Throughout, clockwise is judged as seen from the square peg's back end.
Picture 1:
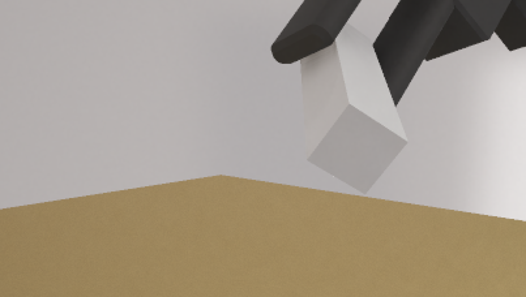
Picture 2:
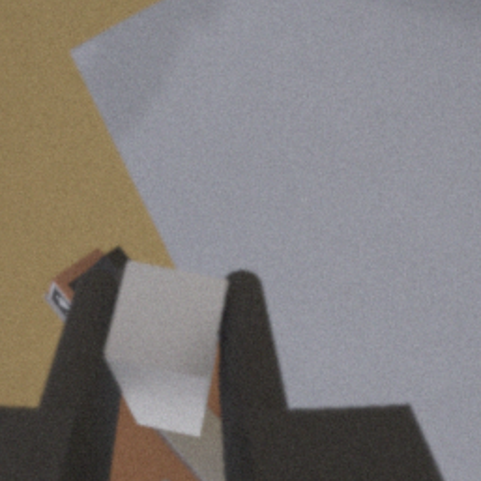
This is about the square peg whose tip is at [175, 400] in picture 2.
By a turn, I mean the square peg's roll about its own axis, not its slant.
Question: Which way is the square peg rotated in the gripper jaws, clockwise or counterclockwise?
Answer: clockwise
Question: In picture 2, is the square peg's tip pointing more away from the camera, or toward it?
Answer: away
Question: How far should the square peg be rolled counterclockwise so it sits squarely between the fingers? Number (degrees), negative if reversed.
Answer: +12
